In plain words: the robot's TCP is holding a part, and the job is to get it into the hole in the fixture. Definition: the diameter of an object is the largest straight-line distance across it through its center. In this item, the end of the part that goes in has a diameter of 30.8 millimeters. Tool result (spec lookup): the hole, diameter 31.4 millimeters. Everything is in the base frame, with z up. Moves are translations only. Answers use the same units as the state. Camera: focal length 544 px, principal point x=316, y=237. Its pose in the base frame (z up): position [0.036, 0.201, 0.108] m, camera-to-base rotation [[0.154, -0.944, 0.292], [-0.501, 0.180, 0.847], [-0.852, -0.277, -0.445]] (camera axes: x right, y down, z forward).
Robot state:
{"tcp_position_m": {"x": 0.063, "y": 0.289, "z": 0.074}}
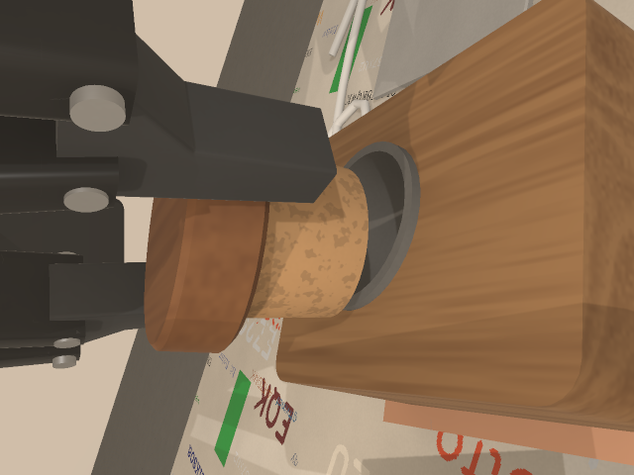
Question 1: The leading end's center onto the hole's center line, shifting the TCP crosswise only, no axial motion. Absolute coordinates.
{"x": 0.070, "y": 0.292, "z": 0.074}

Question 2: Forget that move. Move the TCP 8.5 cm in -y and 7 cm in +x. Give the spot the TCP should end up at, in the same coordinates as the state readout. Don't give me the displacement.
{"x": 0.133, "y": 0.204, "z": 0.074}
